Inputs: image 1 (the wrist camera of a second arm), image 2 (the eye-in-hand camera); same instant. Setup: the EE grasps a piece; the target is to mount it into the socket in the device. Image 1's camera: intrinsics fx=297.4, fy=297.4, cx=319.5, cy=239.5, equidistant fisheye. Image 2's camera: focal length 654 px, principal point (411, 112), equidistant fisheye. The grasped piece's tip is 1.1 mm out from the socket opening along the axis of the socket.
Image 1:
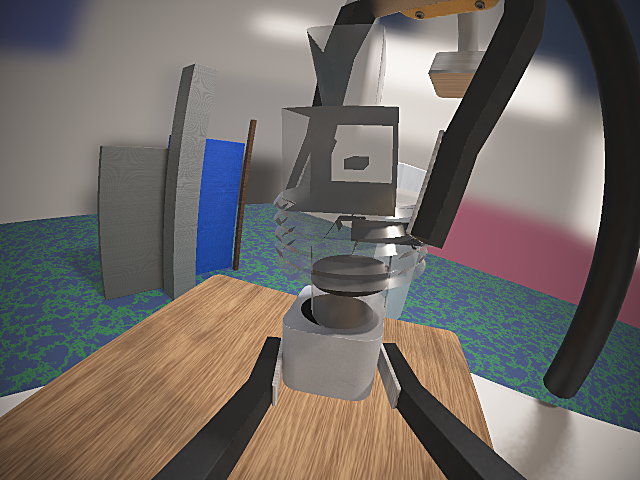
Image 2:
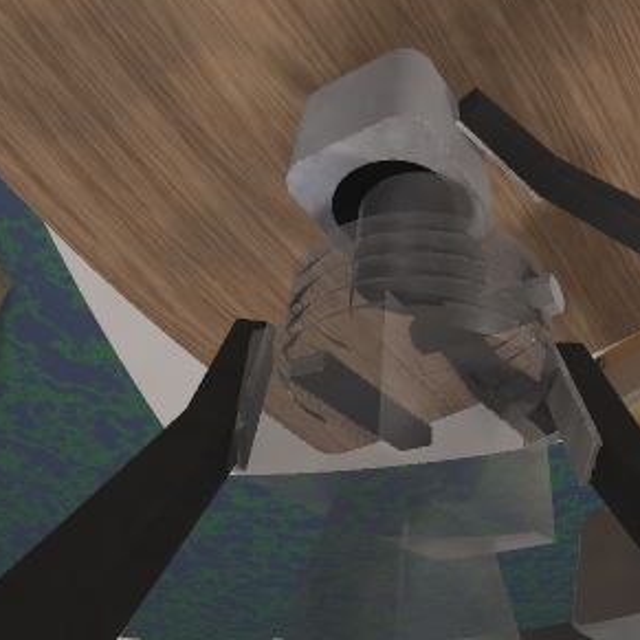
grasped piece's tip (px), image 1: (348, 313)
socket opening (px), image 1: (337, 309)
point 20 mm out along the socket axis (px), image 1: (342, 259)
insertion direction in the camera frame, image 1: [-0.06, 0.96, 0.27]
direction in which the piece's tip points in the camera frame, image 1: [0.00, 0.95, 0.31]
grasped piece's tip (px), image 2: (420, 214)
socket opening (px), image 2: (393, 208)
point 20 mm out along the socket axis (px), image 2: (391, 278)
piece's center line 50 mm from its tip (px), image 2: (416, 431)
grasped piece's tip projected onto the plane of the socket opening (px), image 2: (420, 210)
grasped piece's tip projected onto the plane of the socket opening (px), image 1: (348, 316)
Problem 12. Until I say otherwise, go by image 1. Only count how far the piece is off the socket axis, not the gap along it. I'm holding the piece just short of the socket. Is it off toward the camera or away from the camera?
It's off toward the camera.
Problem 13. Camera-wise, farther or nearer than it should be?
Nearer
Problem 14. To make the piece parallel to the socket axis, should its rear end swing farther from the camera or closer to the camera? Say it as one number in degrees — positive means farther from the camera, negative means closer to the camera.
3
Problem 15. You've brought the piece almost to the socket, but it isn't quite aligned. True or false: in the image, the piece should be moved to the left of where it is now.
True
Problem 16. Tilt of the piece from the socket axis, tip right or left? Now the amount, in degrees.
right, 3°
